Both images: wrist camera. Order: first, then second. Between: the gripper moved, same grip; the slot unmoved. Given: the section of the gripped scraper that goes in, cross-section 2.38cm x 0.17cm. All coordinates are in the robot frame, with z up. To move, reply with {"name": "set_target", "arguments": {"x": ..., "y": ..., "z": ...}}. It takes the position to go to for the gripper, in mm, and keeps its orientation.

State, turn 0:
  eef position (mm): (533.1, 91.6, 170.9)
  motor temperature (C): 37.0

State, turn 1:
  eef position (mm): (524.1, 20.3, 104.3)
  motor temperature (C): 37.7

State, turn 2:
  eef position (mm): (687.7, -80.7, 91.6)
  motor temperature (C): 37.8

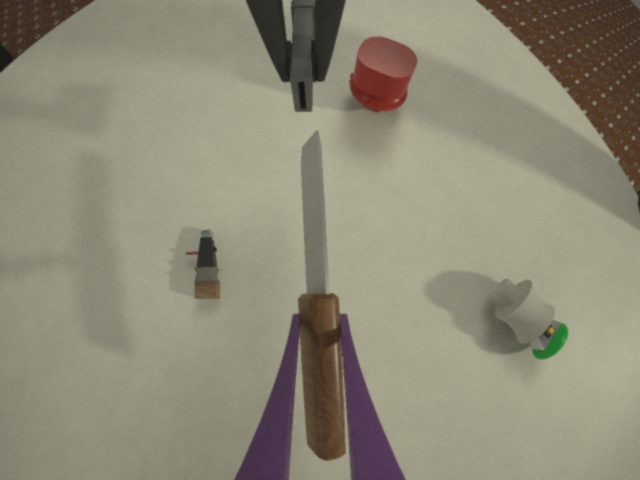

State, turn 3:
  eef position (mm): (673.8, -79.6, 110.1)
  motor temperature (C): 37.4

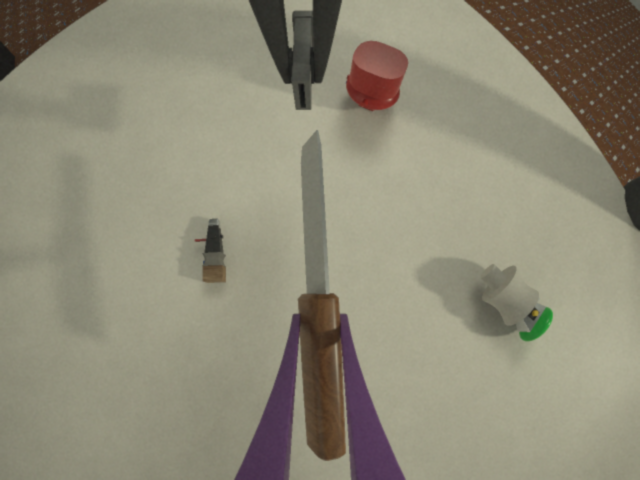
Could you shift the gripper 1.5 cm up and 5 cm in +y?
{"name": "set_target", "arguments": {"x": 673.8, "y": -29.6, "z": 125.1}}
